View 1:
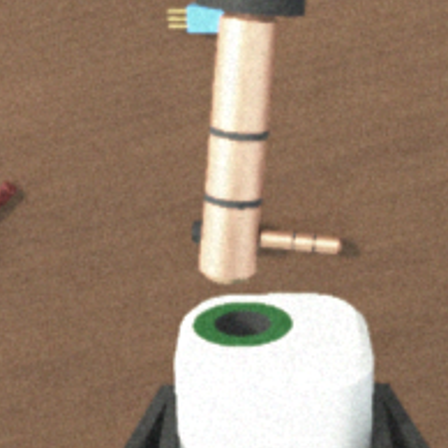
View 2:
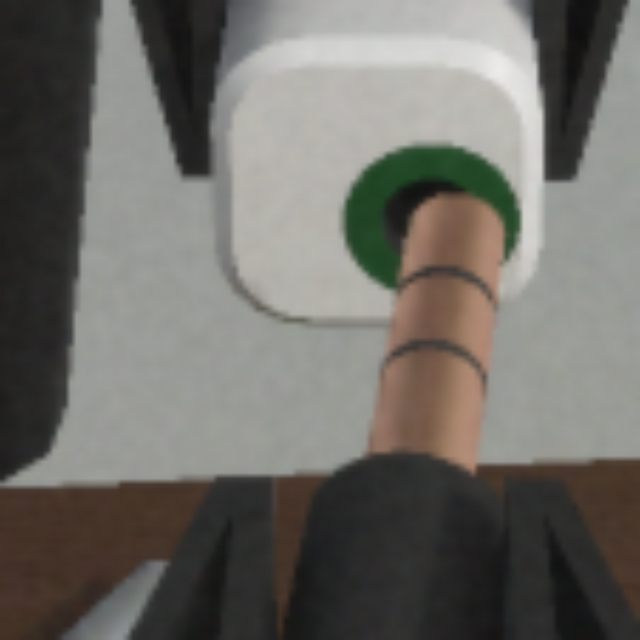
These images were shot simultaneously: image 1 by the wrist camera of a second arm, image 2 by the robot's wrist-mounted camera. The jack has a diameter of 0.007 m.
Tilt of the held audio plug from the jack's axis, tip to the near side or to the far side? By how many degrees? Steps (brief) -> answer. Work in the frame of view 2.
Tip at [458, 226]
30 mm back along its center line: [410, 533]
If it were straight, that would be at [471, 500]
The difference has a component of 34.4 px to the far side
At about 15.01 px/mm, that's 34.4 / 15.01 = 2.3 mm
Its rear end leans asin(2.3 / 30) = 4° that way, so its tip points to the near side
Answer: 4° to the near side

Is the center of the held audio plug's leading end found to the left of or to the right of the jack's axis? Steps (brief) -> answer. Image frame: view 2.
Tip at [458, 226], jack at [431, 222]
Gap along the axis ≈ 8.2 mm
Pushed straight in, it lands at [455, 167]
Its miss has a component of 25.8 px right
Scale that way ≈ 14.55 px/mm
Offset = 25.8 / 14.55 = 1.8 mm
Answer: Right

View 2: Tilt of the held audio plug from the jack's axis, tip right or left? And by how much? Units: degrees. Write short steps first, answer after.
Tip at [458, 226]
30 mm back along its center line: [410, 533]
If it were straight, that would be at [471, 500]
The difference has a component of 62.3 px left
At about 18.4 px/mm, that's 62.3 / 18.4 = 3.4 mm
Its rear end leans asin(3.4 / 30) = 7° that way, so its tip points right
Answer: 7° right

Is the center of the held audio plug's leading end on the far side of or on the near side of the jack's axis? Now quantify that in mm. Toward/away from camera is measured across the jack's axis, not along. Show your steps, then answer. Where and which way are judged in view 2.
View 2: tip at [458, 226], jack at [431, 222]
View 1: tip at [226, 276], jack at [242, 323]
Let g be the gap along the axis, d the offset away from view 2's camera, and s the offset to the right in view 2
s ≈ 1.8 mm
In view 2 it looks 0.3 mm out along the axis: 0.49 g + 0.87 d - 0.01 s = 0.3
In view 1 it looks 5.3 mm out along the axis: 0.89 g + 0.46 d = 5.3
Solving: g = 8.1 mm, d = -4.2 mm
Answer: 4.2 mm to the near side
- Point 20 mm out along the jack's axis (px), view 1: [238, 166]
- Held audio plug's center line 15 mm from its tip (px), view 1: [237, 148]
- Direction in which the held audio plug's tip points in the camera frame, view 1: [-0.09, 0.95, 0.29]
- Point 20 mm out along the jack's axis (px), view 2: [435, 381]
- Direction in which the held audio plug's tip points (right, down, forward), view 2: [0.14, -0.52, 0.85]
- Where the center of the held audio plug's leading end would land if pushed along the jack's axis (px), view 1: [228, 340]
